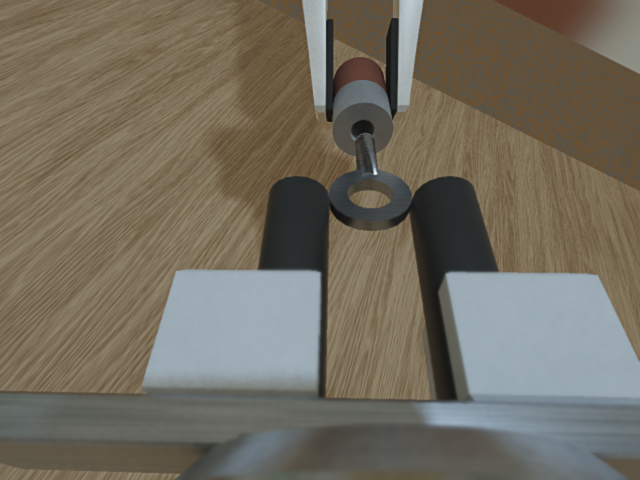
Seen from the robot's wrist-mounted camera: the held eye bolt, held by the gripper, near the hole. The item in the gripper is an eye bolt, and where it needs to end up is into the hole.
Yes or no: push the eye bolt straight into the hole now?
Yes. It's lined up and straight, so push it straight in.
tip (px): (364, 141)
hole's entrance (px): (362, 131)
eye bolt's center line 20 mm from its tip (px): (368, 190)
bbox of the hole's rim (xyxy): [351, 120, 374, 141]
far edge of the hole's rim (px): (363, 141)
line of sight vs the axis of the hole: 30.6°
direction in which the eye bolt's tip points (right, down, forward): [0.03, -0.71, 0.70]
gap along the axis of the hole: 4.6 mm
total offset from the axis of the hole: 0.3 mm
